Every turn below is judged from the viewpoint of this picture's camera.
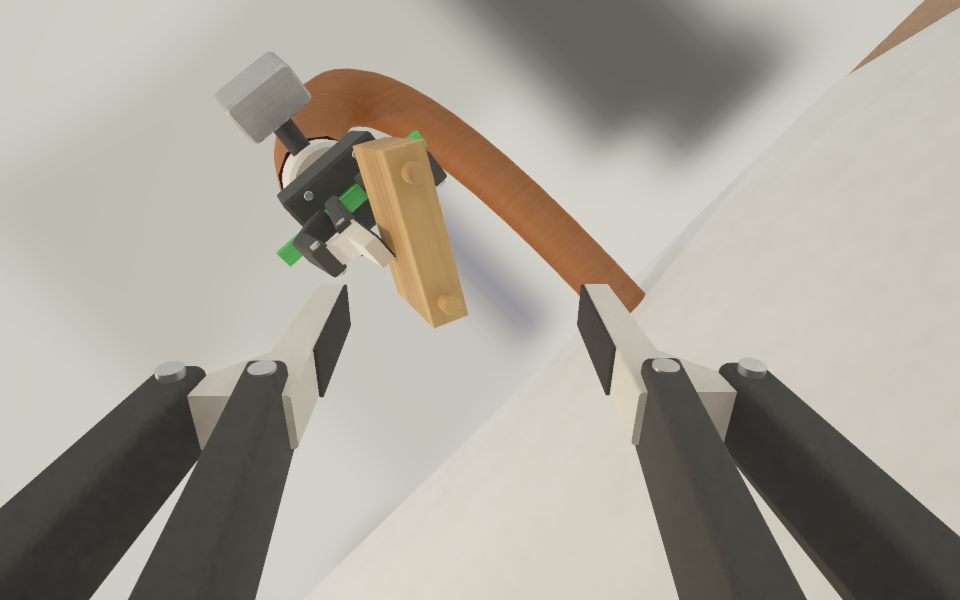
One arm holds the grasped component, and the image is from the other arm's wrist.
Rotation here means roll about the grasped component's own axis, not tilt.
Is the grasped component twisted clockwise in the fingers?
yes

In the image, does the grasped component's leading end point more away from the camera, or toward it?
toward

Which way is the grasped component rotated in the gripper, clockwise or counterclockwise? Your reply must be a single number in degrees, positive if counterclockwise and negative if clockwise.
-24
